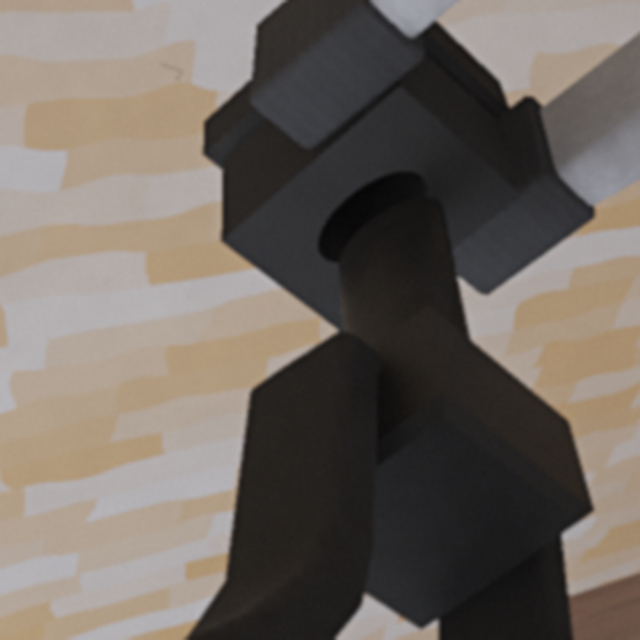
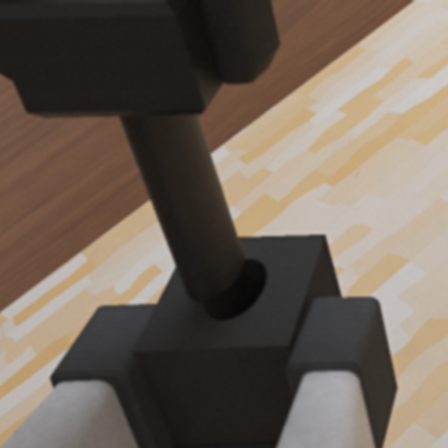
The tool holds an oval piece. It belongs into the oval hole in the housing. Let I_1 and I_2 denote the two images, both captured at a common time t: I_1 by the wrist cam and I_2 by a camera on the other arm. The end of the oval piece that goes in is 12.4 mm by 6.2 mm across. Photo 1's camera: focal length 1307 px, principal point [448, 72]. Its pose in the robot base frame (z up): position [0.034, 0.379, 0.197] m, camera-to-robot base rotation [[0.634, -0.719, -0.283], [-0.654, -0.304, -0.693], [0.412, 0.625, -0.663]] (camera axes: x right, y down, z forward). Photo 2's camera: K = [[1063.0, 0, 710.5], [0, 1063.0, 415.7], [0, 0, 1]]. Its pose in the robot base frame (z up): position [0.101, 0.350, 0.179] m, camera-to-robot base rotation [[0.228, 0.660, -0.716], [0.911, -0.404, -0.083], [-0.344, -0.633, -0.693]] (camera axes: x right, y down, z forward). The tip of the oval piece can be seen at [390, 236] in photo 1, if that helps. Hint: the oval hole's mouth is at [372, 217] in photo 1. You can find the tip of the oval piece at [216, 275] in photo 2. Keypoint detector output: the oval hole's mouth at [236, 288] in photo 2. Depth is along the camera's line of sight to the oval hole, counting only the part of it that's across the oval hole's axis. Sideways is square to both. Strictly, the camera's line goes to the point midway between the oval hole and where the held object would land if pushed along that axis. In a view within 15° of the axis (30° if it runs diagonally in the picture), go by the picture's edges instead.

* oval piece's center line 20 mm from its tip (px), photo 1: [411, 381]
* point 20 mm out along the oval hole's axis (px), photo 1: [393, 352]
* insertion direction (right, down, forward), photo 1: [-0.14, -0.47, 0.87]
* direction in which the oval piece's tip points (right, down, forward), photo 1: [-0.13, -0.49, 0.86]
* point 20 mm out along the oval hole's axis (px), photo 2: [184, 140]
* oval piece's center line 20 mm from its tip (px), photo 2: [161, 120]
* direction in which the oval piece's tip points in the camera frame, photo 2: [-0.01, 0.76, 0.65]
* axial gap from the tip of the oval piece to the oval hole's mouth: 2.5 mm
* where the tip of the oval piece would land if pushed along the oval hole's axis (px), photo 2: [222, 292]
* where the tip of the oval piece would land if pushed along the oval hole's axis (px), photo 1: [387, 221]
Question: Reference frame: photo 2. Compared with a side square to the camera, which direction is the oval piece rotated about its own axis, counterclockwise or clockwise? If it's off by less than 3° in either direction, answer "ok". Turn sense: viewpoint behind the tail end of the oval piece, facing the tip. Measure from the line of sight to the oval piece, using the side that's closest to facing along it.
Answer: clockwise
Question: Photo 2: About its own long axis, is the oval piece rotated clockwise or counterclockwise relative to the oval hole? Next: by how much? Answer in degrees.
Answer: 1° clockwise
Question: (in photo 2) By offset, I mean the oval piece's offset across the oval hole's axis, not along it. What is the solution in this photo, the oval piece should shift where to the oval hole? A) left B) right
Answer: B
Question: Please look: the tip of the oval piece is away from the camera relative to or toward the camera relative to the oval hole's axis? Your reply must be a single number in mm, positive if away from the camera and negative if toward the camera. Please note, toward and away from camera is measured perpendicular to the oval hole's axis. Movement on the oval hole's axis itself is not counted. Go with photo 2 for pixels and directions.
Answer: -0.1
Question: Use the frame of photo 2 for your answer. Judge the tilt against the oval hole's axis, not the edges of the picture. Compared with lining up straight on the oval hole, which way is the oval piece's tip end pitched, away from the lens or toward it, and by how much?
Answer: Toward the lens, 2°
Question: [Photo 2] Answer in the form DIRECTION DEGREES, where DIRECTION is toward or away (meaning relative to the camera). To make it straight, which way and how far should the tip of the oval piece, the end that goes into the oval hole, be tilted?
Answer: away 2
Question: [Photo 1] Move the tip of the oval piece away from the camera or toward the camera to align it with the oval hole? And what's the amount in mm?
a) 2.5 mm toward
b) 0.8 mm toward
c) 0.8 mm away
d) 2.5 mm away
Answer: b
